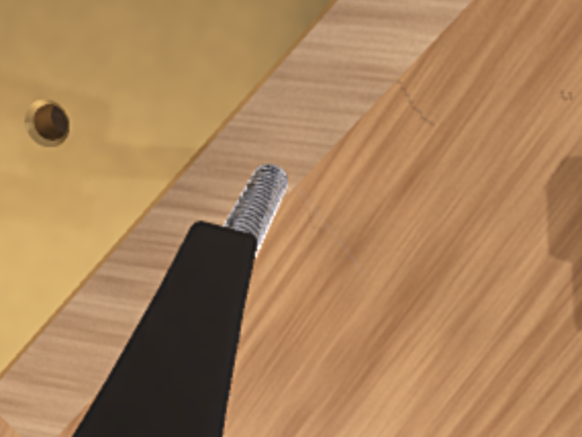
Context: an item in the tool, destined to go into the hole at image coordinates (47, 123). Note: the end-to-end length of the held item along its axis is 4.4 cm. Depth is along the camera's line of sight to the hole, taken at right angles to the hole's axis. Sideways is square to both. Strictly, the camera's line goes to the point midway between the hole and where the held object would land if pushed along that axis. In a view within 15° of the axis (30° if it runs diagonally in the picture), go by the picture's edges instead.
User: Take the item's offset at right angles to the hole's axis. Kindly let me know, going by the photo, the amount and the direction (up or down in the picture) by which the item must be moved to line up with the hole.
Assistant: Up, 25.1 mm

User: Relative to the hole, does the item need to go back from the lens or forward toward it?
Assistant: Back from the lens, 33.3 mm.

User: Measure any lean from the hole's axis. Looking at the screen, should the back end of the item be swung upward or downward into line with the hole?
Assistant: upward

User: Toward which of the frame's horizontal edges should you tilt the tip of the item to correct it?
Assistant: Toward the bottom edge

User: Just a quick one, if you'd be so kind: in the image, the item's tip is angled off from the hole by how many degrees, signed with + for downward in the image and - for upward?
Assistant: -10.1°
